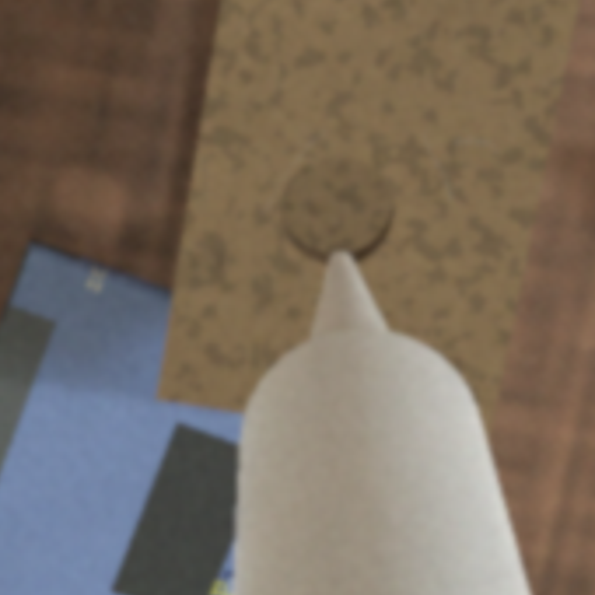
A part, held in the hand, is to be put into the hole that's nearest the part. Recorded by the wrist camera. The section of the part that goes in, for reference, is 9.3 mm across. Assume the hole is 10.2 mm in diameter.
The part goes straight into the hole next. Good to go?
Yes. It's lined up and straight, so slide it straight in.
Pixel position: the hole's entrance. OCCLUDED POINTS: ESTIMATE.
[337, 211]
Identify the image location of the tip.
[340, 262]
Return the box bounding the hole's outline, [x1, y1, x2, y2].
[280, 156, 393, 265]
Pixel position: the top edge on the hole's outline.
[336, 156]
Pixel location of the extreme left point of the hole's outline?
[280, 211]
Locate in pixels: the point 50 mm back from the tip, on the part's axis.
[363, 461]
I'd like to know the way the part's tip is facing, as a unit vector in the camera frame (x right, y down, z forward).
[-0.05, -0.25, 0.97]
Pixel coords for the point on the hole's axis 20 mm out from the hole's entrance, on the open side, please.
[338, 265]
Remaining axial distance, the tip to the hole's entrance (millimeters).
Unclear from nearly end-on: roughly 16 to 37 mm. A look from the side would help.
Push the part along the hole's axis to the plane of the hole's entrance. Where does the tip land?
[339, 211]
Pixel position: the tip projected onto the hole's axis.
[338, 261]
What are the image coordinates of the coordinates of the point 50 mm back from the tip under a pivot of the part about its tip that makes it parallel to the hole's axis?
[345, 463]
